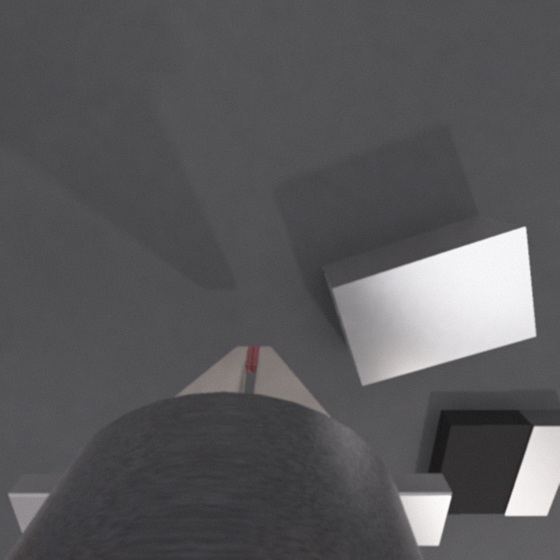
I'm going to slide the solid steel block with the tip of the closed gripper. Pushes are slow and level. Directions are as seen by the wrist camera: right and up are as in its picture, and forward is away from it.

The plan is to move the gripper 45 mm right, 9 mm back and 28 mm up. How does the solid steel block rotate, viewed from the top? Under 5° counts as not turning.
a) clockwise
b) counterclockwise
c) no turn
a

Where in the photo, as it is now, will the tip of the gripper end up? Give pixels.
(354, 290)

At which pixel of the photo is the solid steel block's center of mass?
(421, 298)

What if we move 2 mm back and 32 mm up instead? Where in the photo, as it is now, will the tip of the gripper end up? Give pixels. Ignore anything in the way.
(253, 281)

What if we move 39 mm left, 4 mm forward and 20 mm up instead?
(174, 305)
